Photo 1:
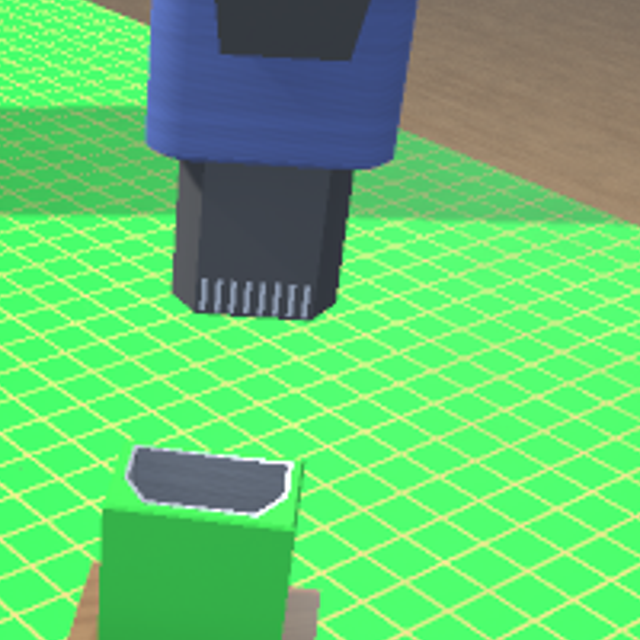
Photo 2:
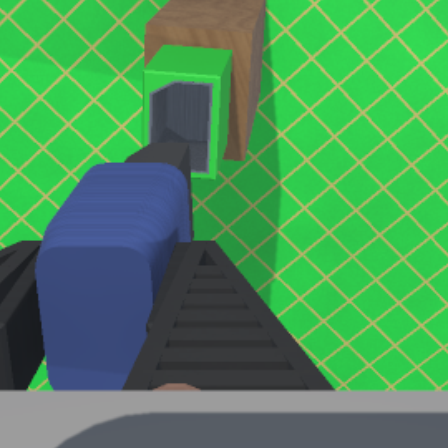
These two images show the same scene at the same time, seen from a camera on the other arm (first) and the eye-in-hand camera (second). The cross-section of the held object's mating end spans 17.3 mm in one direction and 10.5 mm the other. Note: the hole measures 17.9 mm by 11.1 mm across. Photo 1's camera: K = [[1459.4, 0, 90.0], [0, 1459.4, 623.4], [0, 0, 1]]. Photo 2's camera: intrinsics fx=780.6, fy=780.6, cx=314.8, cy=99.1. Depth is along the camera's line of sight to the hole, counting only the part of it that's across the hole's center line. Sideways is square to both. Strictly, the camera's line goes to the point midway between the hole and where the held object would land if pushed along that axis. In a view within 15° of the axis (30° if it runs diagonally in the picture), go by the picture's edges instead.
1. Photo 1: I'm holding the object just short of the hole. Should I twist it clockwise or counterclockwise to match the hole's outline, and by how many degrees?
Clockwise, 5 degrees.
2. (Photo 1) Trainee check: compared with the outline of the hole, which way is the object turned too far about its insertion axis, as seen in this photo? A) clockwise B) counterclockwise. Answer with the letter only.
B
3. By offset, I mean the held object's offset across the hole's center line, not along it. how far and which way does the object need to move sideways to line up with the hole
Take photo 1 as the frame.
3.3 mm left
